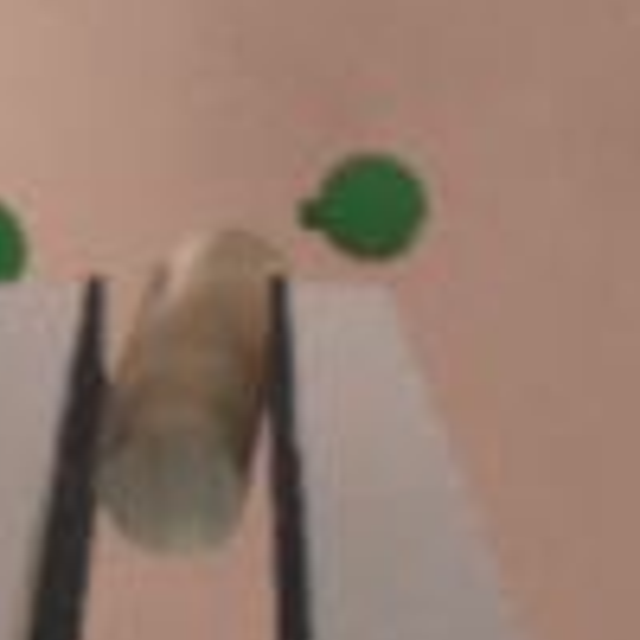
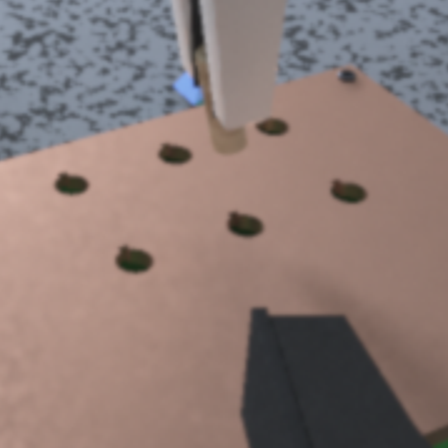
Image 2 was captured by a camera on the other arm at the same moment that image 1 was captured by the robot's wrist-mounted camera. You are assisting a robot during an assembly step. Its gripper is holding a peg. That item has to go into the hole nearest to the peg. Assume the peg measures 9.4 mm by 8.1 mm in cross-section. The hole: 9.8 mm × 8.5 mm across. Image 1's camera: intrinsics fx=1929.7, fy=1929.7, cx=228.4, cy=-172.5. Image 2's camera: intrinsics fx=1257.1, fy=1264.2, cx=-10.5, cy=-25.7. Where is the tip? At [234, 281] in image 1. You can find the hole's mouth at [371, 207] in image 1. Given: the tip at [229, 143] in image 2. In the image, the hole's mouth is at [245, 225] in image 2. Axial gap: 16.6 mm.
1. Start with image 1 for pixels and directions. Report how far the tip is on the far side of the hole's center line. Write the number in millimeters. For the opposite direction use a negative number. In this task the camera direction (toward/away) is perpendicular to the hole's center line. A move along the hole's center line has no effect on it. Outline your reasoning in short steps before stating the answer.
Image 1: tip at [234, 281], hole at [371, 207]
Image 2: tip at [229, 143], hole at [245, 225]
Let g be the gap along the axis, d the offset away from image 1's camera, and s the offset to the right in image 1
s ≈ -8.1 mm
In image 1 it looks 6.2 mm out along the axis: 0.27 g + 0.96 d + 0.1 s = 6.2
In image 2 it looks 17.6 mm out along the axis: 0.8 g - 0.15 d - 0.59 s = 17.6
Solving: g = 16.5 mm, d = 2.7 mm
Answer: 2.7
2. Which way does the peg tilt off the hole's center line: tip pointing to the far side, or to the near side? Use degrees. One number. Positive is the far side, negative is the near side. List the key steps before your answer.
If it were straight, the peg would be seen about 19° from end-on
It's seen about 30° from end-on
Its back end leans 30 - 19 = 11° to the far side, so its tip points to the near side
Answer: -11
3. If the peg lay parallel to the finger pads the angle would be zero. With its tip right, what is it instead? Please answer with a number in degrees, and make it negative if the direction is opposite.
8
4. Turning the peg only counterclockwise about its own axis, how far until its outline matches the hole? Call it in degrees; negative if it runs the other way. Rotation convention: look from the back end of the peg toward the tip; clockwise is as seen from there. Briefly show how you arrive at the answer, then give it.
Across its tip, its midline runs from [165, 276] to [303, 285]
Matched to the hole, that would run from [166, 286] to [303, 276]
So it's rolled about 9° clockwise
Answer: 9
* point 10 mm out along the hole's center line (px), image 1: [365, 247]
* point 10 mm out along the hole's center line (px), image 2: [247, 188]
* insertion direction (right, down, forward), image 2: [0.04, 0.90, 0.44]
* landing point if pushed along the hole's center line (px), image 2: [226, 204]
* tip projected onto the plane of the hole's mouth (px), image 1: [258, 212]
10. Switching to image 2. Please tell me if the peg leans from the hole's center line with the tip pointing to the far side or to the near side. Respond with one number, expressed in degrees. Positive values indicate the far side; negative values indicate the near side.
3
